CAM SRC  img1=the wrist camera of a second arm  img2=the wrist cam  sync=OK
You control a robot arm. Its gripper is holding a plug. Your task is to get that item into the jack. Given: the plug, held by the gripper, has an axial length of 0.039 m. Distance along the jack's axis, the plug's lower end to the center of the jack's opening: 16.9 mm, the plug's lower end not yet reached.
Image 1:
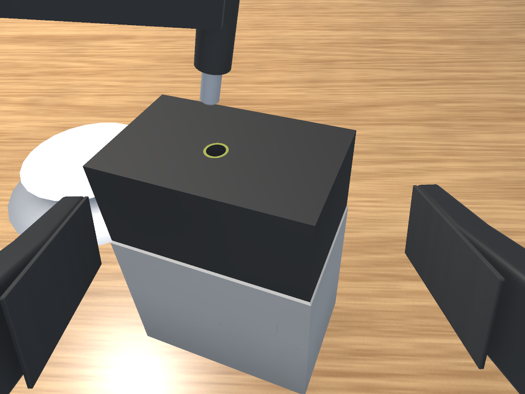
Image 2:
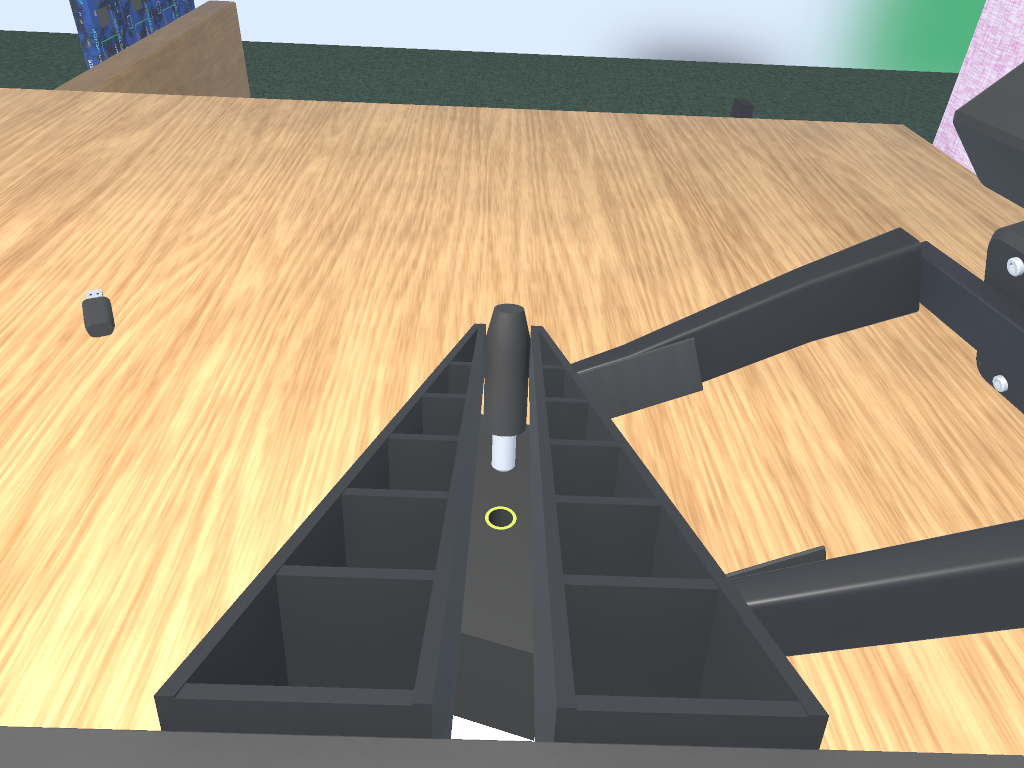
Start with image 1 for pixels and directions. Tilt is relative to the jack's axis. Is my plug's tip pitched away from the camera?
Yes.
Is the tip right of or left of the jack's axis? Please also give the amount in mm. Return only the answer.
left, 0.1 mm
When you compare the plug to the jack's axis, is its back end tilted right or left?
right
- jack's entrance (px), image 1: (216, 150)
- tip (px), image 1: (209, 101)
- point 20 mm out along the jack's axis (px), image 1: (208, 92)
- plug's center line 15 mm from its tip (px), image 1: (214, 51)
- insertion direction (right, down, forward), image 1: [0.03, 0.74, 0.67]
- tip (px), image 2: (503, 467)
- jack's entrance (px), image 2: (500, 517)
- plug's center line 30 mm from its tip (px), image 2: (507, 349)
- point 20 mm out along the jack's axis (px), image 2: (503, 457)
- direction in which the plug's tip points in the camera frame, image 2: [-0.04, 0.91, 0.42]
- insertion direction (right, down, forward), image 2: [-0.05, 0.81, 0.59]
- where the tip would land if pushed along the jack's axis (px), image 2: (500, 518)
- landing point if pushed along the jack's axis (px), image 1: (215, 150)
